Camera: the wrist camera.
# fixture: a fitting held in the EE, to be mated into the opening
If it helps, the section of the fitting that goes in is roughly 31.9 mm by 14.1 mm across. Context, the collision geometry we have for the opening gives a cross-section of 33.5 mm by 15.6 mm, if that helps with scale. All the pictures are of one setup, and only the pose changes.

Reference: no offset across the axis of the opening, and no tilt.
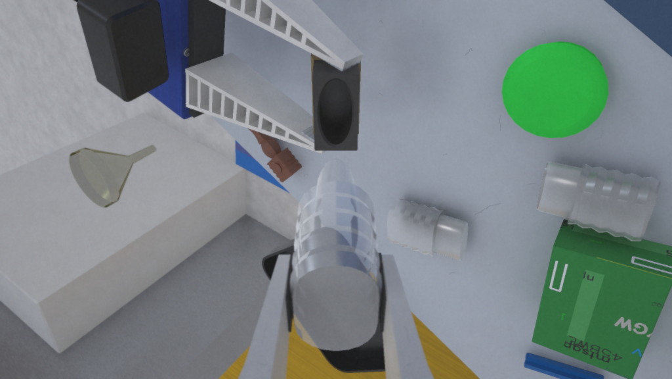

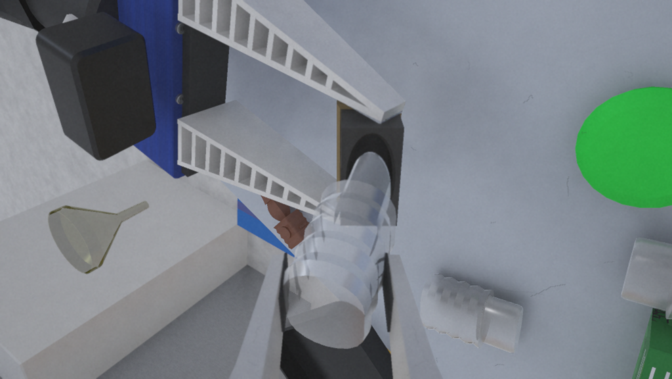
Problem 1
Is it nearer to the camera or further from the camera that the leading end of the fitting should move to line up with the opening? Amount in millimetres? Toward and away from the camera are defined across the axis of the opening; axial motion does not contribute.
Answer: 0 mm
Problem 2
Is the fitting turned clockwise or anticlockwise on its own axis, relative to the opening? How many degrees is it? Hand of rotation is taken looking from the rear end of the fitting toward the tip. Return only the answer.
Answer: 0 degrees
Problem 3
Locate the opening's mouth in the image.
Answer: (370, 179)

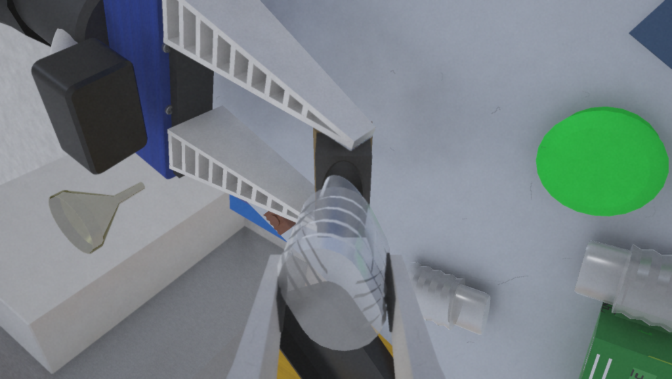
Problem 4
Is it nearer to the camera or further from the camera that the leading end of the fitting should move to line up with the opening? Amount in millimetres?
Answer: 5 mm further
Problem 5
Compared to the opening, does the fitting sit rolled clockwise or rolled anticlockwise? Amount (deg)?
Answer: 27 degrees anticlockwise
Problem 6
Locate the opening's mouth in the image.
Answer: (343, 199)

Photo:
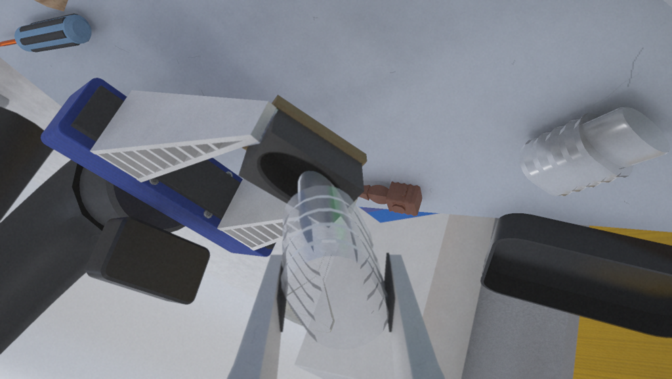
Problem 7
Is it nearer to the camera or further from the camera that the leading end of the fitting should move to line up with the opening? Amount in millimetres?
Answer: 8 mm nearer
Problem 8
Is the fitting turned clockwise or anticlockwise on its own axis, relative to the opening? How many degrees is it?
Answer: 28 degrees clockwise
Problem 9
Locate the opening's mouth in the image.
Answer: (302, 183)

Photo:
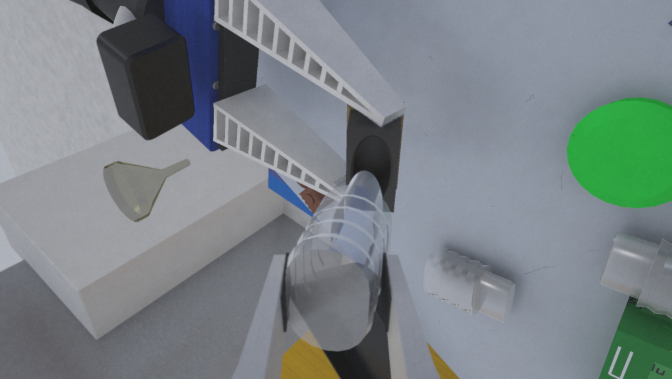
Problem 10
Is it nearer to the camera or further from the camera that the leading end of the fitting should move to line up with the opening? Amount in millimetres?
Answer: 3 mm further
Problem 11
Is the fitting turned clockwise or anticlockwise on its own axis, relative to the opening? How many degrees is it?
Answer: 0 degrees
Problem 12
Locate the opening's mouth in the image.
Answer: (371, 173)

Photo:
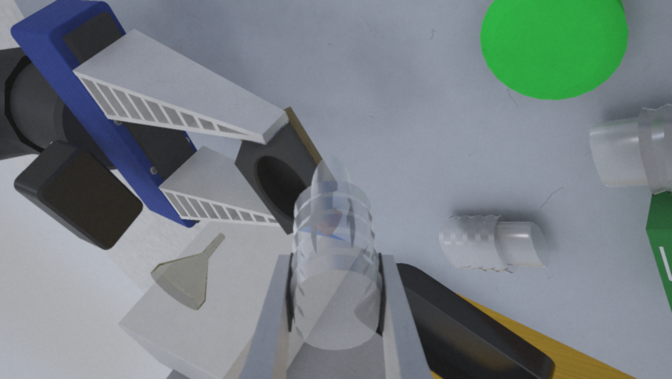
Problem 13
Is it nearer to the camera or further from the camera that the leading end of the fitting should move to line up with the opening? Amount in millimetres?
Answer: 12 mm further
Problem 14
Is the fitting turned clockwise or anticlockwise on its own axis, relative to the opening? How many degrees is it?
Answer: 27 degrees clockwise
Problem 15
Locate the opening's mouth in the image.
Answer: (285, 191)

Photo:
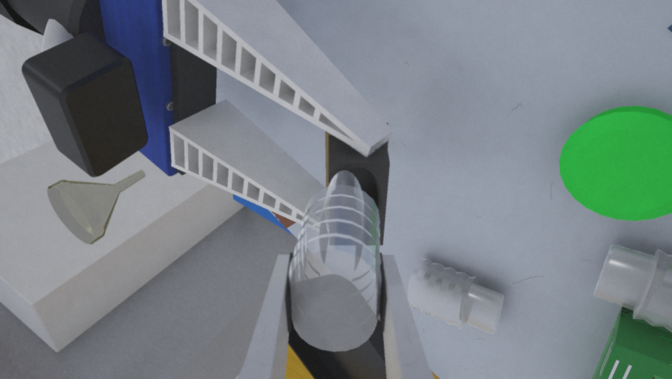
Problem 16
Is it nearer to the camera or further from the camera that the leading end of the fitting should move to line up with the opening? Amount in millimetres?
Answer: 2 mm further
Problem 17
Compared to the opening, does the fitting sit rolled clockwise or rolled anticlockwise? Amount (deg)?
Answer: 0 degrees
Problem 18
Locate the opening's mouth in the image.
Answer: (357, 207)

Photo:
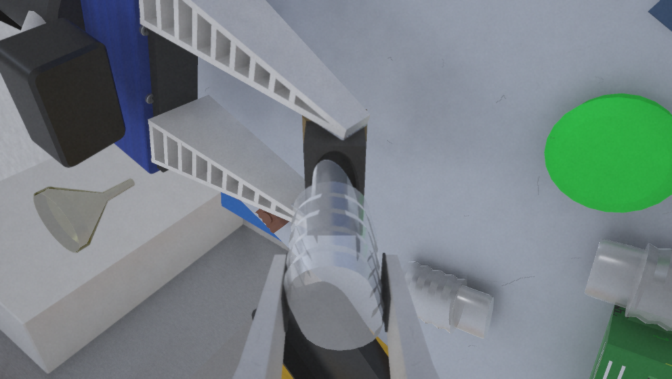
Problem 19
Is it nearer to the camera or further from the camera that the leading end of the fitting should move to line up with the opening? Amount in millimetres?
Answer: 0 mm
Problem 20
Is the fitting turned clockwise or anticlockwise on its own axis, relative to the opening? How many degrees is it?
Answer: 15 degrees anticlockwise
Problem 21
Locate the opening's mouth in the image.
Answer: (334, 193)
